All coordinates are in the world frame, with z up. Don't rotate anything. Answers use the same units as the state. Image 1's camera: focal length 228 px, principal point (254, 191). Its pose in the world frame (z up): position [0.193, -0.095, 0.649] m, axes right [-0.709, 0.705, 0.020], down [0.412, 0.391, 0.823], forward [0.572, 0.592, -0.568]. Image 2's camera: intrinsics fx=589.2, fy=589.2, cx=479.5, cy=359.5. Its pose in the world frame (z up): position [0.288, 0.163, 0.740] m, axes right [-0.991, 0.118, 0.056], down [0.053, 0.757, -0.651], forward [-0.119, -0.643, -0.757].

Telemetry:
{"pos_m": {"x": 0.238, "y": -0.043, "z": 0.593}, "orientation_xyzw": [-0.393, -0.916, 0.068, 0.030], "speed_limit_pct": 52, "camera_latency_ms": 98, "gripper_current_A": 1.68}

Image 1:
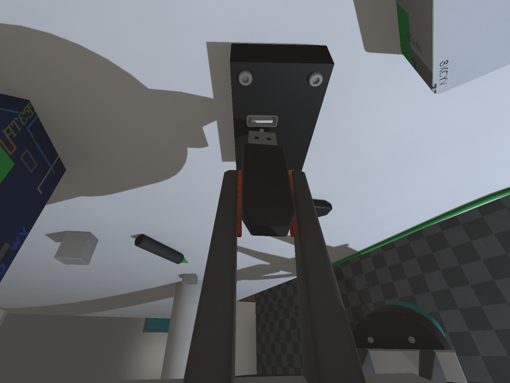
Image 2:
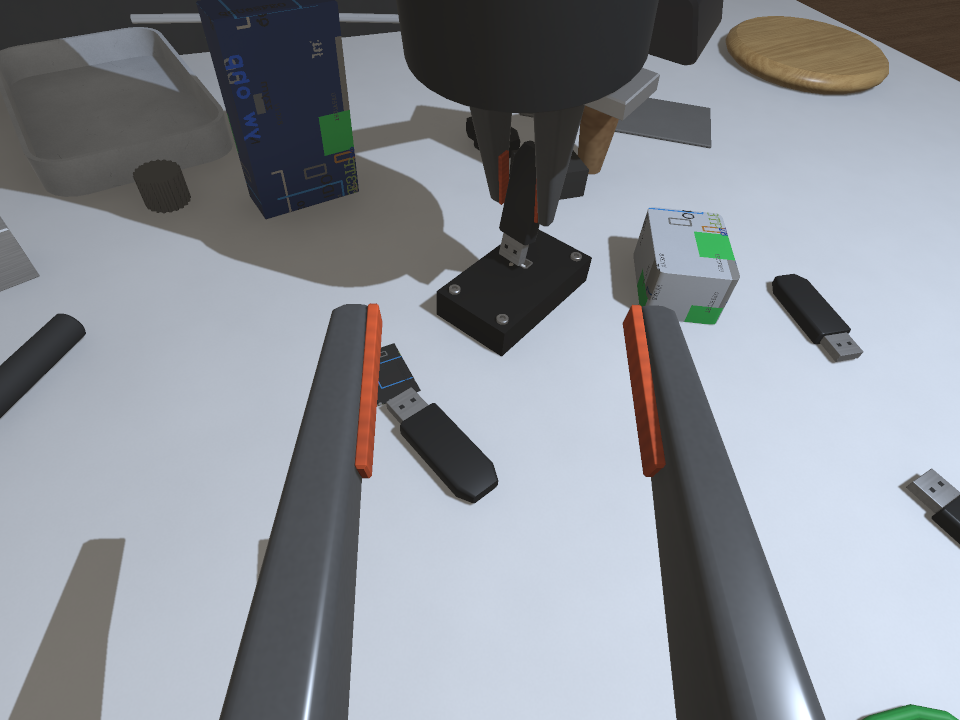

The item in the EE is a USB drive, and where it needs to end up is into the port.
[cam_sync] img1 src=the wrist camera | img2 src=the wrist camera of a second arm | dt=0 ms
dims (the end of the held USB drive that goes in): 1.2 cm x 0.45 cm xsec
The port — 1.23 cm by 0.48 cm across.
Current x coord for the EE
0.238 m

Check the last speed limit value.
52%

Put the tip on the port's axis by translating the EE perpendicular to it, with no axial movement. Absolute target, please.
{"x": 0.234, "y": -0.047, "z": 0.593}
